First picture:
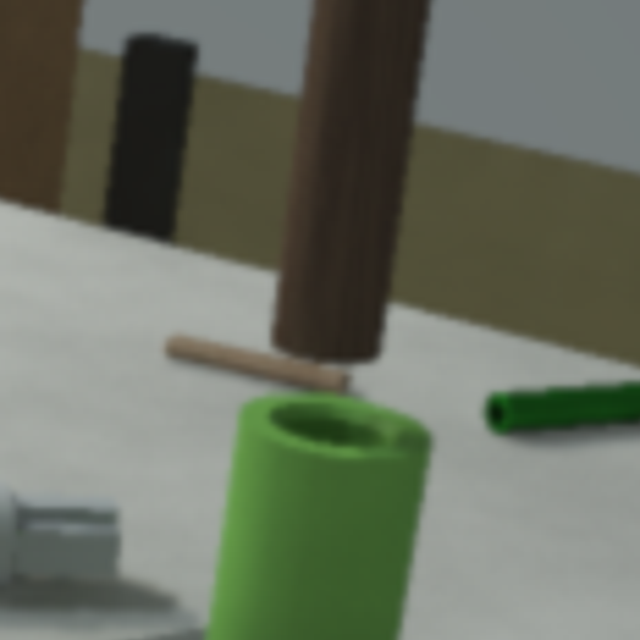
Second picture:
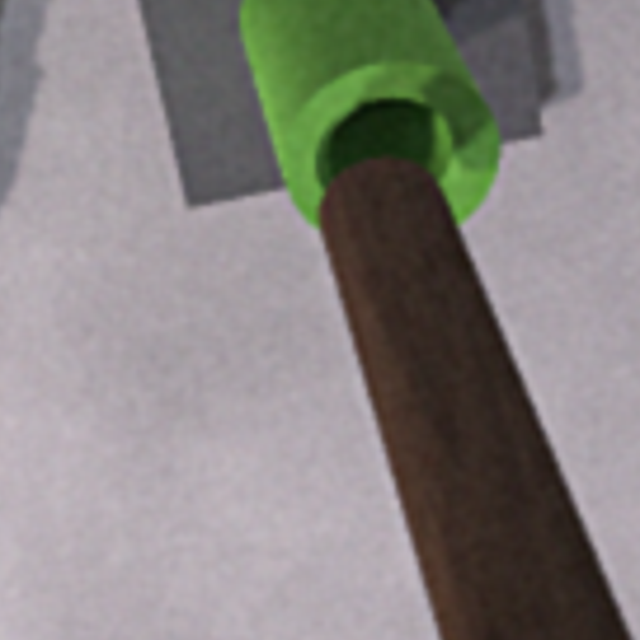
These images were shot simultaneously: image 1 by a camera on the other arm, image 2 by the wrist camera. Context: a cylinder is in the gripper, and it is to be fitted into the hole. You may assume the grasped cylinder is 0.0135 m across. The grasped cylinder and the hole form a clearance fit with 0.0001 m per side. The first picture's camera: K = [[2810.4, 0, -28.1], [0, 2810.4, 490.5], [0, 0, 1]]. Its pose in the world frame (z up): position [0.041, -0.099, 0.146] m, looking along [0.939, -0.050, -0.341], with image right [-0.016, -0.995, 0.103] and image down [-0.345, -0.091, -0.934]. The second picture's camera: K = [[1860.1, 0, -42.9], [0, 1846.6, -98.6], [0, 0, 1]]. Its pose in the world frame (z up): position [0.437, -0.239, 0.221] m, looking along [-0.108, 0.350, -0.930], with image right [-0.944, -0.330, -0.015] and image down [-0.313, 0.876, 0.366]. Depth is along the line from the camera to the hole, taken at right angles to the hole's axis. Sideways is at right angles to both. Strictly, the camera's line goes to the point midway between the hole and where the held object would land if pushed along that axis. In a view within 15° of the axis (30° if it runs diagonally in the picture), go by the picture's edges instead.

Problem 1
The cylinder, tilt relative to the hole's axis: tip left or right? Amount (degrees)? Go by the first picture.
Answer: Right, 1°
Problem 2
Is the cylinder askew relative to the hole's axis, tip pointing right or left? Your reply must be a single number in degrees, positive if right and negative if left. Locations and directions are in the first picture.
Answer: 1
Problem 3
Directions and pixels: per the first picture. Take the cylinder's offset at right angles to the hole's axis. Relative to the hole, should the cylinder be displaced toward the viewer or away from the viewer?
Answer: Toward the viewer
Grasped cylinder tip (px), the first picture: (325, 348)
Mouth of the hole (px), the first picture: (336, 424)
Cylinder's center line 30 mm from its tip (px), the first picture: (358, 102)
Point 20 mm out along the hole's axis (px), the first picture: (360, 265)
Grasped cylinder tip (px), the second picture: (382, 213)
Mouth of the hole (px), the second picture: (391, 158)
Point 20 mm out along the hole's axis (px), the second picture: (432, 258)
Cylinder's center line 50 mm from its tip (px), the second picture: (500, 546)
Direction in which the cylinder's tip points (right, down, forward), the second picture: [0.02, -0.38, 0.92]
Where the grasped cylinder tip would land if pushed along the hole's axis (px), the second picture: (366, 171)
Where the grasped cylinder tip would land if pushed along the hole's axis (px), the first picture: (314, 417)
